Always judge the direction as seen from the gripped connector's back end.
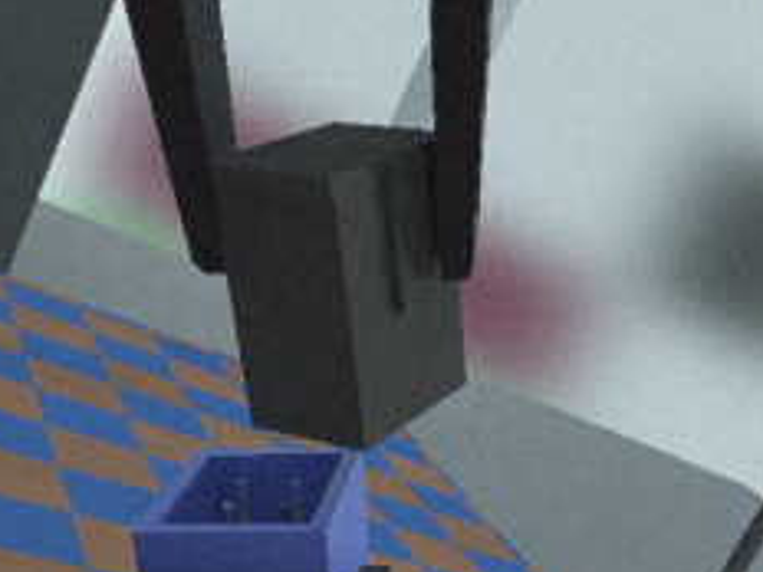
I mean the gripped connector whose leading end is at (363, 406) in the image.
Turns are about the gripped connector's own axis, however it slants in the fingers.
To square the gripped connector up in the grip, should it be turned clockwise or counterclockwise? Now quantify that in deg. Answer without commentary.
counterclockwise, 27.9°
